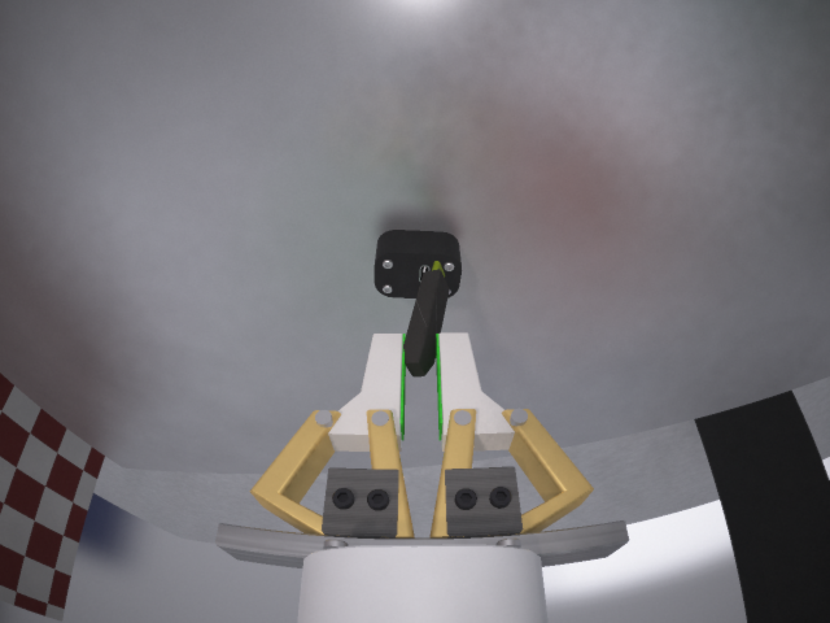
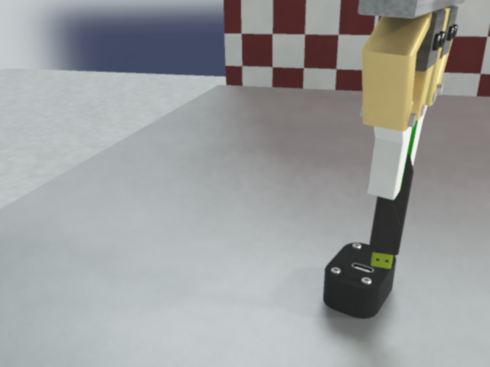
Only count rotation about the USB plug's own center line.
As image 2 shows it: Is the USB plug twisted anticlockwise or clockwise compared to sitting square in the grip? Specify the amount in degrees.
anticlockwise, 21°
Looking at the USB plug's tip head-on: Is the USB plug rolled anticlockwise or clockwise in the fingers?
clockwise
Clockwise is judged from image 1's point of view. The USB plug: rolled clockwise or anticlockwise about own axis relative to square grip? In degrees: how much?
anticlockwise, 21°
